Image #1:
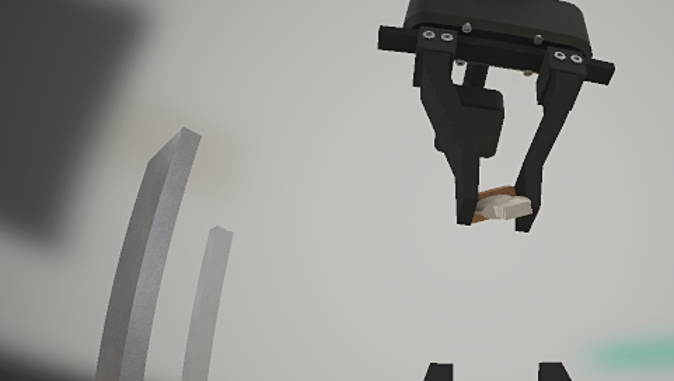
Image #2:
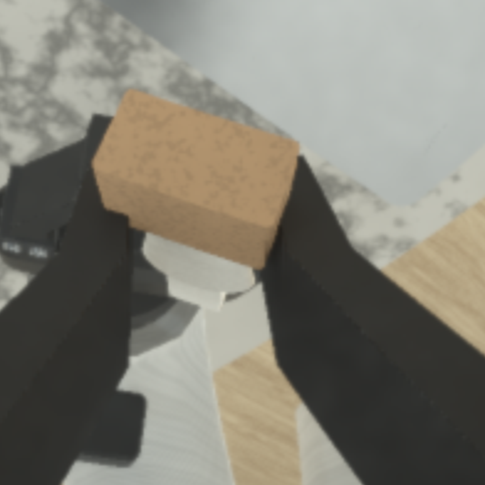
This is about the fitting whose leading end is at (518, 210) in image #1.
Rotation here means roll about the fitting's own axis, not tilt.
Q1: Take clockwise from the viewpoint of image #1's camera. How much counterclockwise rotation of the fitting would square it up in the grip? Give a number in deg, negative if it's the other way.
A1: -22

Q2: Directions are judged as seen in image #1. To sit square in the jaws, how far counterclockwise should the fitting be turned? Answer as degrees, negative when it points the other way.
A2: -22

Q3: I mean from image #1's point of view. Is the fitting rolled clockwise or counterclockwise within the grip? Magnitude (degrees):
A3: Counterclockwise, 22°

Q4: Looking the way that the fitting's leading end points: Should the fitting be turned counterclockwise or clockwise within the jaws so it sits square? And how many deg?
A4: Counterclockwise, 22°
